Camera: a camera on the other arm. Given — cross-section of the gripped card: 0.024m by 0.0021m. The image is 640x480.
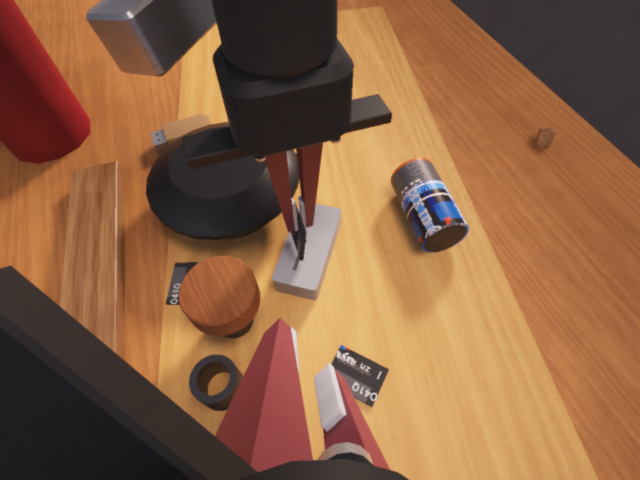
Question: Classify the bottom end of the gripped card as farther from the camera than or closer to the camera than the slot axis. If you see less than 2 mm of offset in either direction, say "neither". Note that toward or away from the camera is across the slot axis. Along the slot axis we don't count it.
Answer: farther
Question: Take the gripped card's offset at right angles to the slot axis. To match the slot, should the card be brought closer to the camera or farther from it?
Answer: Closer
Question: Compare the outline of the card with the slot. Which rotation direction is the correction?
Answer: Clockwise
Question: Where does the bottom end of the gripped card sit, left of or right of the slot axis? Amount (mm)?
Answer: left, 1.0 mm
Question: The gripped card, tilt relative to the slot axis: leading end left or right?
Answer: left
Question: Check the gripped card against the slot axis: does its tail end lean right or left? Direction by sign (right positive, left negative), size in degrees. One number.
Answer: 7
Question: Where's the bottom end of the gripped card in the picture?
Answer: x=296, y=246
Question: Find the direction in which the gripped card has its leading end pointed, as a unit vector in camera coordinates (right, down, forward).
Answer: [-0.09, 0.54, 0.84]
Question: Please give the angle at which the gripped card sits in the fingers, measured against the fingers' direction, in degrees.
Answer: 7°
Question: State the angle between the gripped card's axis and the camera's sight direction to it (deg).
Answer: 34°
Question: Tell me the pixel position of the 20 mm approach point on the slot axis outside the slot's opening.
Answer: x=297, y=237
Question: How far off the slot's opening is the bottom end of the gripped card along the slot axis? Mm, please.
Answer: 2.9 mm
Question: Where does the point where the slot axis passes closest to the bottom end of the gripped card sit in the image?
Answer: x=299, y=252
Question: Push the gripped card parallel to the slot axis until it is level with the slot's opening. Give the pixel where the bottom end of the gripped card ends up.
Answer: x=297, y=248
